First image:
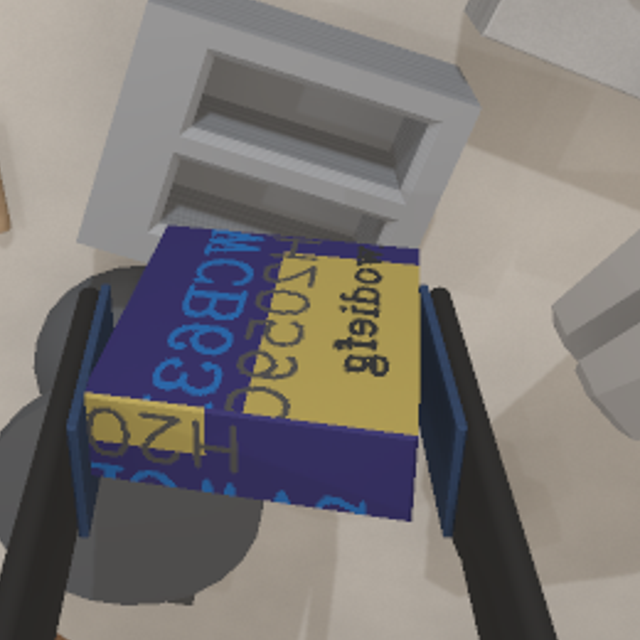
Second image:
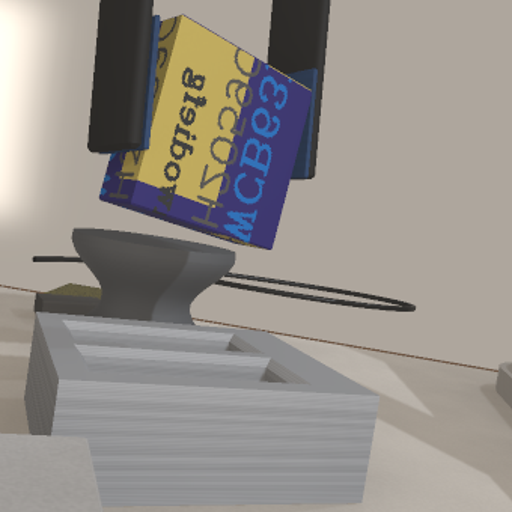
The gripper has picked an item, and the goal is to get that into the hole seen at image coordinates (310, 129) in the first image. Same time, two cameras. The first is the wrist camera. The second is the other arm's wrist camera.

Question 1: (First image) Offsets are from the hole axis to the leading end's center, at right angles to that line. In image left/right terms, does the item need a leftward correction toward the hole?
No

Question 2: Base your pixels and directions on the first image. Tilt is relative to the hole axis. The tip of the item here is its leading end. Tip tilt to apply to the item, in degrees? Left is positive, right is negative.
+9°

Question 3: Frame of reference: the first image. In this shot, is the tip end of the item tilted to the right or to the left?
It's tilted to the right.

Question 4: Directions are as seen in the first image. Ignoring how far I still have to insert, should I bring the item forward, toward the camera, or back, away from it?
I should bring it forward.

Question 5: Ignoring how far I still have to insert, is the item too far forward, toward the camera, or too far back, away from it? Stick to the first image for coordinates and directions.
It's too far back.

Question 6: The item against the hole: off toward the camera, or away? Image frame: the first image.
away

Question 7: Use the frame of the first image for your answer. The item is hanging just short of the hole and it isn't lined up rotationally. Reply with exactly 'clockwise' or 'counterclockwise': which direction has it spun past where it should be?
counterclockwise
